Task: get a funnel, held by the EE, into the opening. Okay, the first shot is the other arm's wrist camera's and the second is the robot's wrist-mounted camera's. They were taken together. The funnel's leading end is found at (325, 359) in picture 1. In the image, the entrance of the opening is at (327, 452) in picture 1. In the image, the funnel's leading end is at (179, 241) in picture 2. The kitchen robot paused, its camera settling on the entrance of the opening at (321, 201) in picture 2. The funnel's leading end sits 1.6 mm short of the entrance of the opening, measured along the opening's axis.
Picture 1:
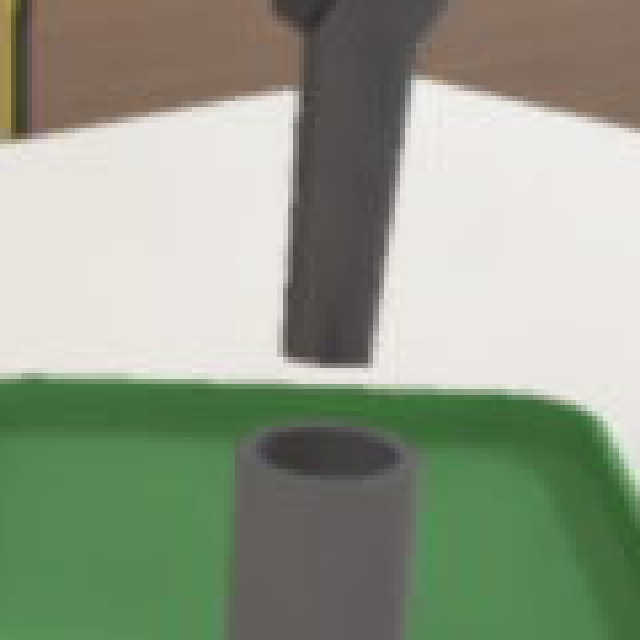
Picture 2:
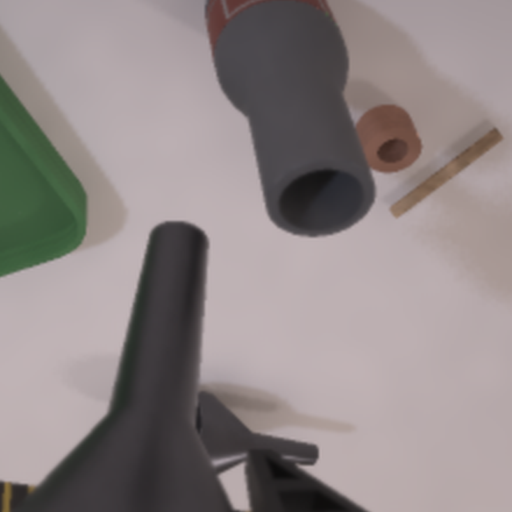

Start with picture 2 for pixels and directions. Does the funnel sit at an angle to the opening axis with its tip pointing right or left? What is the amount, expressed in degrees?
right, 9°
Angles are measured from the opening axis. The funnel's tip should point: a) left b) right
a
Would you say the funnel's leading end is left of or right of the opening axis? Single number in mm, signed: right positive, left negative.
-26.7
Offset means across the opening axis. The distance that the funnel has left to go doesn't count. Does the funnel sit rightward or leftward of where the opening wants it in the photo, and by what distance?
Leftward, 26.7 mm
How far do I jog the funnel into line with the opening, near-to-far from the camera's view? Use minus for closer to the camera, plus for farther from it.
-3.2 mm
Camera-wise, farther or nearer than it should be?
Farther
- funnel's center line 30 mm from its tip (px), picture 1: (352, 106)
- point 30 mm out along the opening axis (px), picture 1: (343, 182)
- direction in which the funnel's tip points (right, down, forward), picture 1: [-0.08, 0.97, 0.24]
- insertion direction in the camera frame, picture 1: [0.00, 0.92, 0.38]
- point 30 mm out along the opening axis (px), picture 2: (355, 344)
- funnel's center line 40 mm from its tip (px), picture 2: (147, 441)
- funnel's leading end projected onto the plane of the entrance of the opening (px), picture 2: (178, 234)
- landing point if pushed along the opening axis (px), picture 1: (324, 372)
